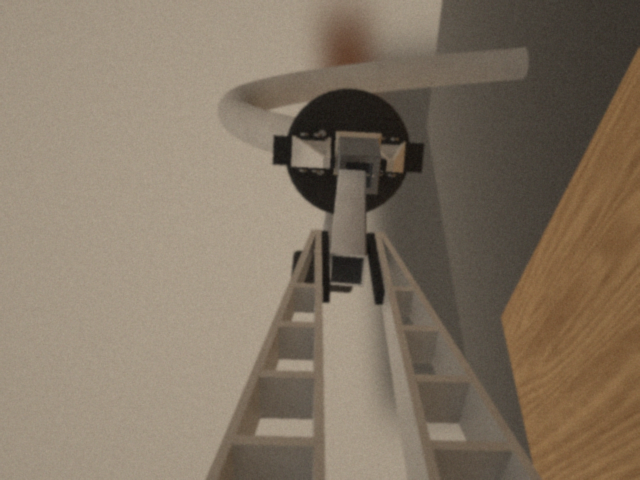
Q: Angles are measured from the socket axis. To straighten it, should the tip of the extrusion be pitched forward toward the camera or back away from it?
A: The tip should be pitched forward toward the camera.
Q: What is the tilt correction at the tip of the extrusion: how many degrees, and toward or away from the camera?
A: 1.8° toward the camera
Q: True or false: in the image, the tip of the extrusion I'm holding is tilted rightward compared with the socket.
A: True
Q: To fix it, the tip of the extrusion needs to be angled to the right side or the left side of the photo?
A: It needs to be angled to the left side.
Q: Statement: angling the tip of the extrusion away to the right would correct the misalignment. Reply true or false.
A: false
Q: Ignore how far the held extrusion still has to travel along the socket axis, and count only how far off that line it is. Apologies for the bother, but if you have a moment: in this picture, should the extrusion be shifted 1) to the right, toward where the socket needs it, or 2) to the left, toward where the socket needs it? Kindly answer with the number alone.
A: 1
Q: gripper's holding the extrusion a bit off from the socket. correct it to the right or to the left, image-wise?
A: to the right
